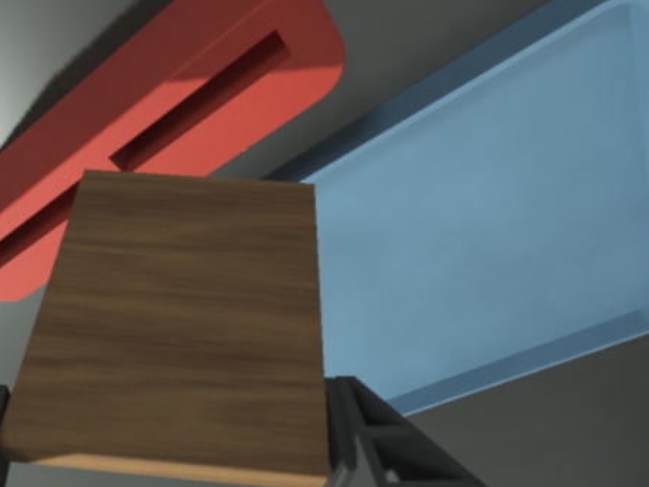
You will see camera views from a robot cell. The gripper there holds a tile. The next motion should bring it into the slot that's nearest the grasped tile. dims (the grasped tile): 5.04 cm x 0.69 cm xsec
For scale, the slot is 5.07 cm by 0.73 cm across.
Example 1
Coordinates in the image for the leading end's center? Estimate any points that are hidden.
(197, 188)
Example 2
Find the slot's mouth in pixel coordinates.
(193, 110)
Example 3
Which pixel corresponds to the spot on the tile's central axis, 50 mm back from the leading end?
(171, 385)
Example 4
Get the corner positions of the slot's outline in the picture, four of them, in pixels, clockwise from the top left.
(107, 157), (275, 28), (292, 55), (126, 176)
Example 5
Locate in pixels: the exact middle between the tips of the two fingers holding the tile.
(167, 395)
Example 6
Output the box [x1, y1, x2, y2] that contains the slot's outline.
[107, 28, 292, 176]
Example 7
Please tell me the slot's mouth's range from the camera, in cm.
14.1 cm
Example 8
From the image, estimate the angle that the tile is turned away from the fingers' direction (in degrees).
9°
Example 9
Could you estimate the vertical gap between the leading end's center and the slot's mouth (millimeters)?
23.5 mm
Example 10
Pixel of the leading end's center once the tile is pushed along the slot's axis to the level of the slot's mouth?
(194, 132)
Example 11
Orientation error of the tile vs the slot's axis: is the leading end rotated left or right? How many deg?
right, 8°
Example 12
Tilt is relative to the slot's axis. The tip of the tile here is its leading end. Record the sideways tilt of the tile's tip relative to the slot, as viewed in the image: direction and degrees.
Right, 8°
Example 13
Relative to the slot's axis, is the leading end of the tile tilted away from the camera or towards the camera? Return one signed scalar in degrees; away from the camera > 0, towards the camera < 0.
-5
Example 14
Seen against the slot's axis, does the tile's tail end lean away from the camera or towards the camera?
away
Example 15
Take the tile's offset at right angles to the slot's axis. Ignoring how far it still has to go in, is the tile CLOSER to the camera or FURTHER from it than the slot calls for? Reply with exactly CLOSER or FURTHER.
FURTHER
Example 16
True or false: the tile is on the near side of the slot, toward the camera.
False
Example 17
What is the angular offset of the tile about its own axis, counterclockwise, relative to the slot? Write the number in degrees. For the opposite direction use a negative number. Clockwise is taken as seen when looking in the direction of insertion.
-38
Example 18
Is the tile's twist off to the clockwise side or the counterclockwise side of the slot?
clockwise
